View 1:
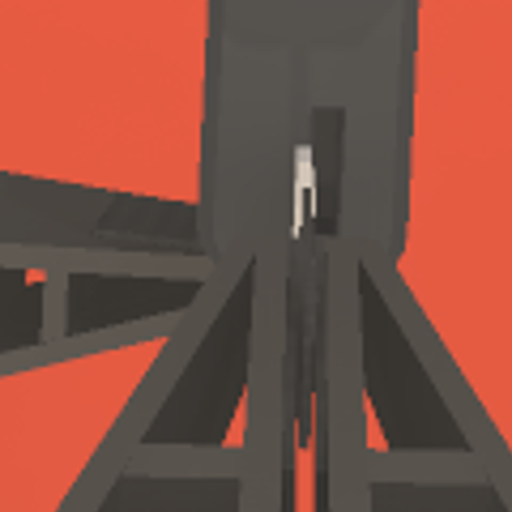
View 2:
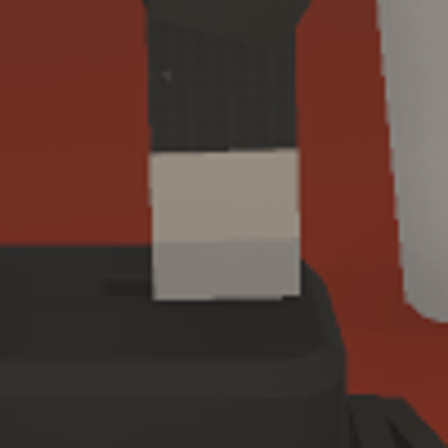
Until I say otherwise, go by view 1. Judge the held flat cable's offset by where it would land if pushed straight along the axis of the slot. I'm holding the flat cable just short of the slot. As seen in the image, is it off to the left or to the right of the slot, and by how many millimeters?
To the left, 2 mm
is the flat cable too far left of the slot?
yes
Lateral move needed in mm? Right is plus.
2 mm
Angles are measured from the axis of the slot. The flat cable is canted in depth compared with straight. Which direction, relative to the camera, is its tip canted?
Away from the camera
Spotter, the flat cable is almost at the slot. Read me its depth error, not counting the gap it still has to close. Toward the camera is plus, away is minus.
-2 mm
